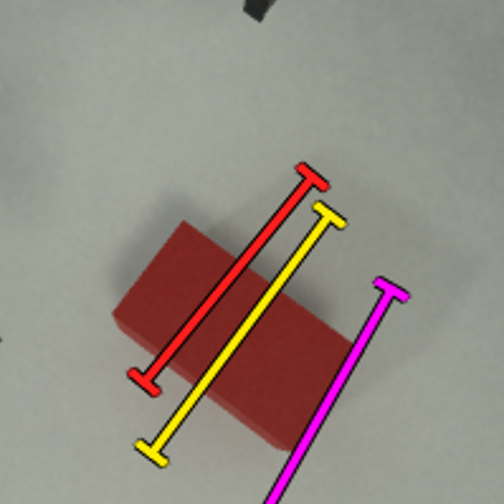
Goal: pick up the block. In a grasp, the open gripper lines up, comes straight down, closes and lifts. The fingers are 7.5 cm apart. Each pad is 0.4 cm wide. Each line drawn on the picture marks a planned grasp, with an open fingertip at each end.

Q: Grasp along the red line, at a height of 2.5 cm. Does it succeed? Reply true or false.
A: true
